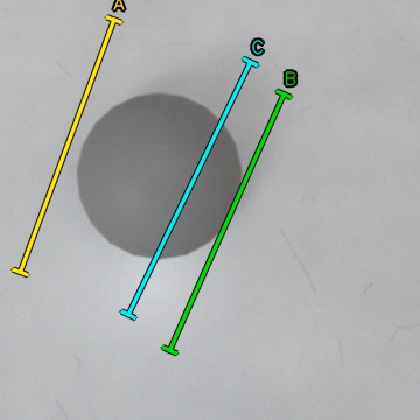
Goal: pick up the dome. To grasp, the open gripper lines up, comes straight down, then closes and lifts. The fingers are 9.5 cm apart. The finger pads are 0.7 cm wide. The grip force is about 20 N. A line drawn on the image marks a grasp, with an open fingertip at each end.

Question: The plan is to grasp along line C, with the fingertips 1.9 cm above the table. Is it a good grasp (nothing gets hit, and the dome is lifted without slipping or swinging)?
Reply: No
